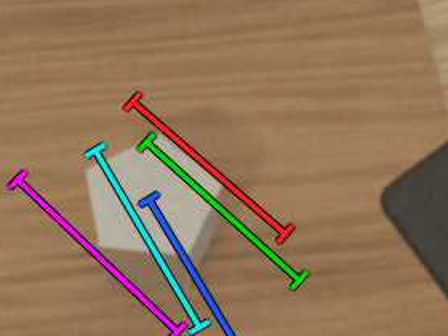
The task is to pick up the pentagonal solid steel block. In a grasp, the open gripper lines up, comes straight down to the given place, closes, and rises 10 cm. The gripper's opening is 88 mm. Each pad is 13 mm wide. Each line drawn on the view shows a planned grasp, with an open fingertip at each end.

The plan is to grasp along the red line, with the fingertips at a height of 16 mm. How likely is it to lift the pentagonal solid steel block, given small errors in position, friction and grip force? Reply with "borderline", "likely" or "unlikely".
unlikely
